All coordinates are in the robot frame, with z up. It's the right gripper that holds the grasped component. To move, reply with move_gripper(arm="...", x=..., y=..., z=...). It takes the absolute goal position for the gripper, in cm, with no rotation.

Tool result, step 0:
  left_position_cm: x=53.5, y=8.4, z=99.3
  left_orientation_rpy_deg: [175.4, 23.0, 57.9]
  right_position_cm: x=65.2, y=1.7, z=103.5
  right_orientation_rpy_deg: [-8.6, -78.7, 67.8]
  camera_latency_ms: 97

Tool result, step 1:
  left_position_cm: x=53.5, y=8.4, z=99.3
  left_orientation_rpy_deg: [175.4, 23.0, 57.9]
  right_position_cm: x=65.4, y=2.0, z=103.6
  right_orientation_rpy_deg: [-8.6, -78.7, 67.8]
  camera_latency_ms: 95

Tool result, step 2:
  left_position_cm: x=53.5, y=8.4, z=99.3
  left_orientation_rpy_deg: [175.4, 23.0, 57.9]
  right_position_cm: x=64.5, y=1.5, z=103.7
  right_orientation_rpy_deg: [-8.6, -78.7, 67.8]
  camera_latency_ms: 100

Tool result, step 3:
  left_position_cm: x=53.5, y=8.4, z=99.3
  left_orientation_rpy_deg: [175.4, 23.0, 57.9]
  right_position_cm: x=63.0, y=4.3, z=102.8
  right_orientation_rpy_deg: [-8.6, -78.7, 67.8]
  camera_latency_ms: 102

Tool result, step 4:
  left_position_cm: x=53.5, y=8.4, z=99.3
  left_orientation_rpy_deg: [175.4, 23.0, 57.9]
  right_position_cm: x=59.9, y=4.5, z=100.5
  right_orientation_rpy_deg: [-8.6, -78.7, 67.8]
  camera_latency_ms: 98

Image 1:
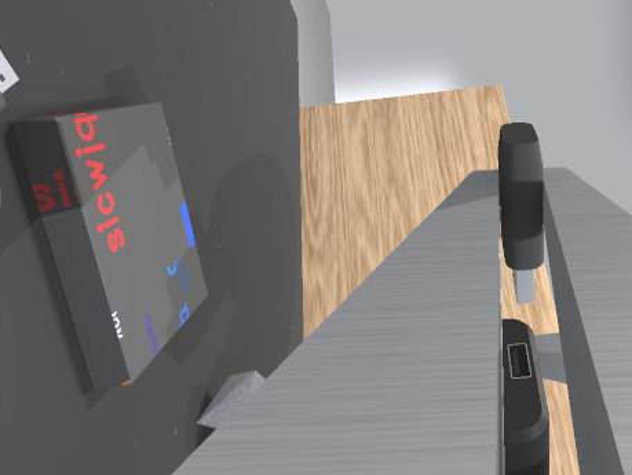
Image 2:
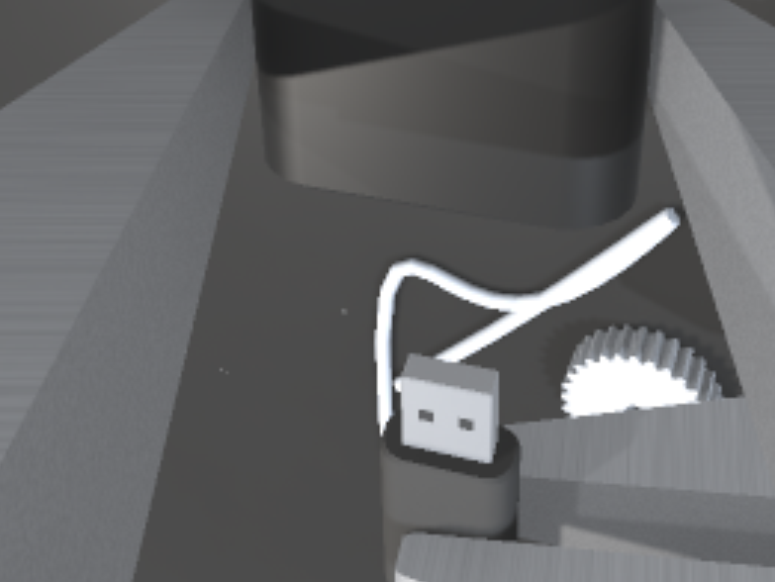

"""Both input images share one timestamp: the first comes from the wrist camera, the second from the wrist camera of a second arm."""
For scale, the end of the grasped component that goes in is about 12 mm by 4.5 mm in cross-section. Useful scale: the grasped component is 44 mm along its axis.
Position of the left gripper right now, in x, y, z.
x=53.5, y=8.4, z=99.3
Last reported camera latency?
98 ms
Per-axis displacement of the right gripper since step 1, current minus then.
x=-5.5, y=2.5, z=-3.1
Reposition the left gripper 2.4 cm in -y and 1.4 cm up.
move_gripper(arm="left", x=53.5, y=6.0, z=100.7)
